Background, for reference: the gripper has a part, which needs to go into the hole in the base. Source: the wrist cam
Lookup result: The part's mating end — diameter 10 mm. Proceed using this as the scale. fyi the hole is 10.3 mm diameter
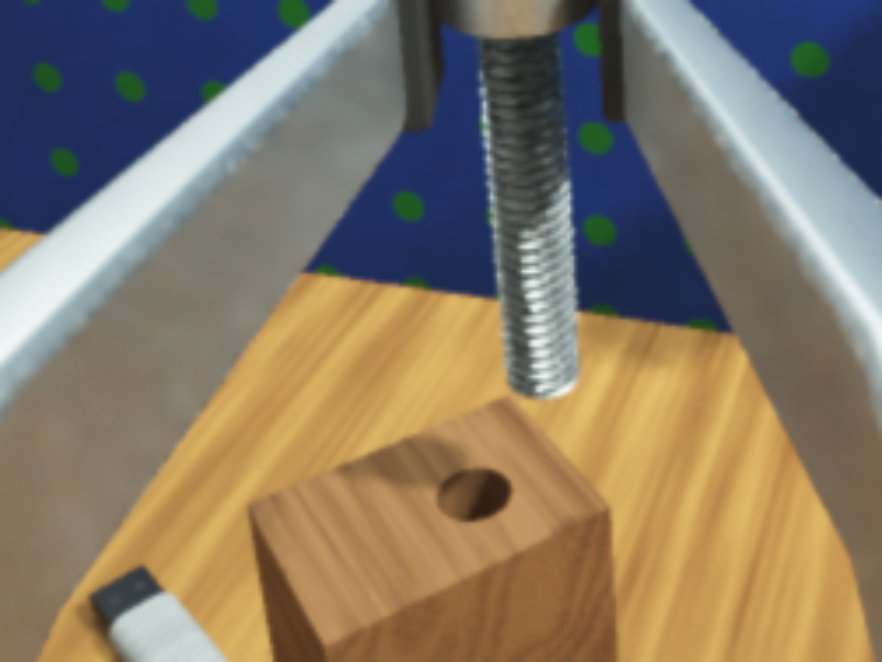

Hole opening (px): [474, 494]
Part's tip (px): [542, 377]
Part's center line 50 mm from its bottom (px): [519, 34]
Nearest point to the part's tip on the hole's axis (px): [463, 380]
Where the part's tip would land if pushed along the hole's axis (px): [550, 490]

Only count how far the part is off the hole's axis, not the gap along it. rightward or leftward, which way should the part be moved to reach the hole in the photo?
leftward

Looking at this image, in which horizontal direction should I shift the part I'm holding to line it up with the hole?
To the left.

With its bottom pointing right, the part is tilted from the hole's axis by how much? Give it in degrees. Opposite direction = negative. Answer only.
0
